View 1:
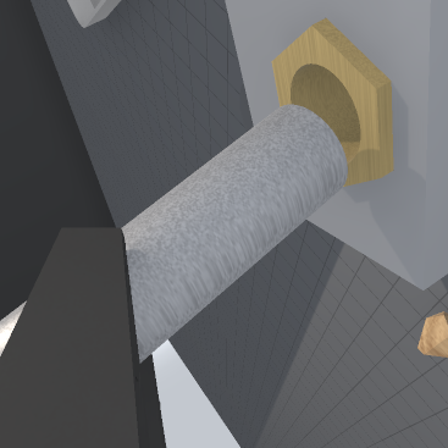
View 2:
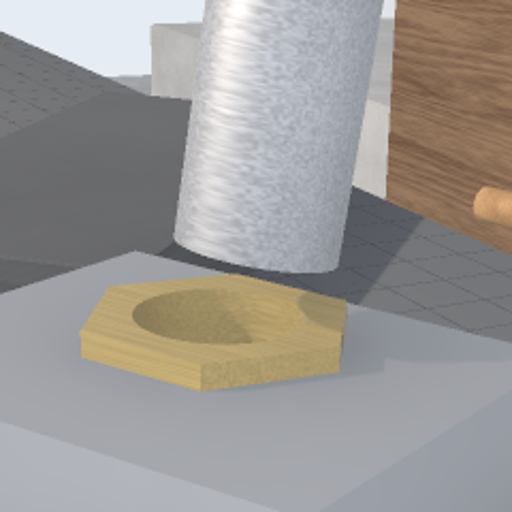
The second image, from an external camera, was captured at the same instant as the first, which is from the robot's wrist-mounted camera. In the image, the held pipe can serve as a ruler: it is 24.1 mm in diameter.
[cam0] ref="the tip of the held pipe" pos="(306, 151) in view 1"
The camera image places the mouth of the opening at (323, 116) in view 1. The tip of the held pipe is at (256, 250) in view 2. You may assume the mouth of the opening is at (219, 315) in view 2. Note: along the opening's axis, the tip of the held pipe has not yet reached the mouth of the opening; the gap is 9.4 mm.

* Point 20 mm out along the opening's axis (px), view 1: (256, 155)
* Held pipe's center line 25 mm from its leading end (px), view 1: (230, 213)
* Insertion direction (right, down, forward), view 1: [0.83, -0.52, 0.20]
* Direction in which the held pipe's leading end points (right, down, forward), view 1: [0.73, -0.63, 0.26]
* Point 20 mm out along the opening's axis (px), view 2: (220, 180)
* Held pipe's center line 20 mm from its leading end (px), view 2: (277, 112)
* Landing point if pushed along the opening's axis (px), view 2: (255, 311)
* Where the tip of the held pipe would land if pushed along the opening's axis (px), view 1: (337, 133)

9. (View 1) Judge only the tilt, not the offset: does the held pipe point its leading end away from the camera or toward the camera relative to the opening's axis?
Away

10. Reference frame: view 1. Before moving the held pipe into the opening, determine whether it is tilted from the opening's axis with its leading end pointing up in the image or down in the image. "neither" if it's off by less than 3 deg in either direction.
Up

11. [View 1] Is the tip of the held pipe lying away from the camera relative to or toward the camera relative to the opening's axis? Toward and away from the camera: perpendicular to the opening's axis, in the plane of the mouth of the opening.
Toward

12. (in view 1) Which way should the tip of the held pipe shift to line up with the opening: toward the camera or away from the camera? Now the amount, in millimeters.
2.2 mm away

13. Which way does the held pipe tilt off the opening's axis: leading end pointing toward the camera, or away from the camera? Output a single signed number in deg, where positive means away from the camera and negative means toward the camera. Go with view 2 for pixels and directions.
-4

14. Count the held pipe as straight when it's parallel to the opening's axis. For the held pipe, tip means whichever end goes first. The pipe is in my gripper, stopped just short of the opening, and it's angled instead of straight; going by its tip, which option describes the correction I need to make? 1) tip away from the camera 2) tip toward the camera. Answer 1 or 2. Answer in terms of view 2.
1
